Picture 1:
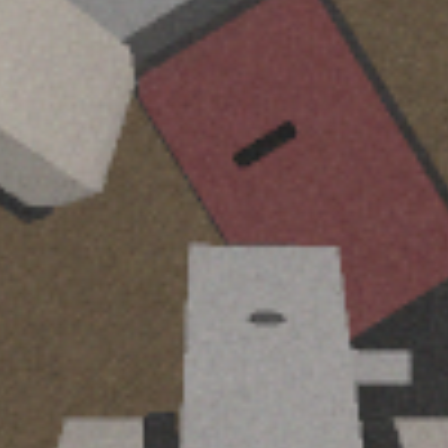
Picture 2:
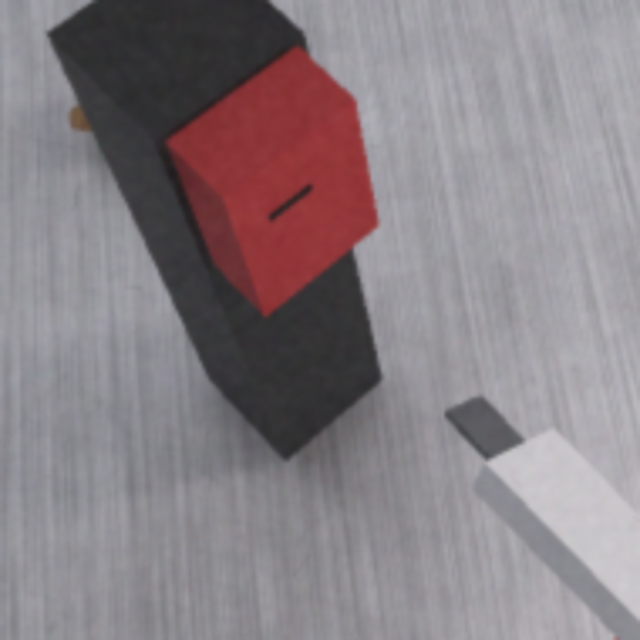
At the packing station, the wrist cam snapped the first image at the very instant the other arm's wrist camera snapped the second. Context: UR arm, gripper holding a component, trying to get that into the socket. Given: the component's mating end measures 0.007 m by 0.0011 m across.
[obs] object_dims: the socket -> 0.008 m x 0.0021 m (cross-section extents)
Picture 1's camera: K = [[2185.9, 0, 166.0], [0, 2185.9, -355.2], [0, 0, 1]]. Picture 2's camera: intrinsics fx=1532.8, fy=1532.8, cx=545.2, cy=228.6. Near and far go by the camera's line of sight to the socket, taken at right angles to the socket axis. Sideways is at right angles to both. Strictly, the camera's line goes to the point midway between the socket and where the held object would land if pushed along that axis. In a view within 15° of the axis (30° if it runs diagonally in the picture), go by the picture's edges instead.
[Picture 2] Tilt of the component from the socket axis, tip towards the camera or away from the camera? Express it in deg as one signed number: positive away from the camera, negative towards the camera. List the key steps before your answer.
If it were straight, the component would be seen about 72° from end-on
It's seen about 68° from end-on
Its back end leans 72 - 68 = 4° towards the camera, so its tip points away from the camera
=> 4

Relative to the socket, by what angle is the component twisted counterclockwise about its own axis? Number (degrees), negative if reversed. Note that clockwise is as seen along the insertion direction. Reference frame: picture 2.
-32
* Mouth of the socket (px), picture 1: (265, 145)
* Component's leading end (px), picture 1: (262, 249)
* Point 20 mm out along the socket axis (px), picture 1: (278, 184)
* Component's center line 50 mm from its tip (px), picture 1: (268, 399)
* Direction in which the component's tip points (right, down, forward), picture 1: [0.04, 0.06, 1.00]
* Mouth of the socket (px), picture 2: (290, 202)
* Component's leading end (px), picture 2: (462, 404)
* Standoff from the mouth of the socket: 40.1 mm
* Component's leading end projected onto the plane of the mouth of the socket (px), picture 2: (272, 216)
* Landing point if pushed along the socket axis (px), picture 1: (240, 160)

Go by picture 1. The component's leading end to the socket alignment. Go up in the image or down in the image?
Up

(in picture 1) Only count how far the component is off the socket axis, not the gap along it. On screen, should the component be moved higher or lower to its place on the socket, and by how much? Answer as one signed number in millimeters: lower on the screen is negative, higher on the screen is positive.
+1.7 mm

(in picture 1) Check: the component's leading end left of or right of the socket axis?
Left

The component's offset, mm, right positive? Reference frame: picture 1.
-2.9 mm
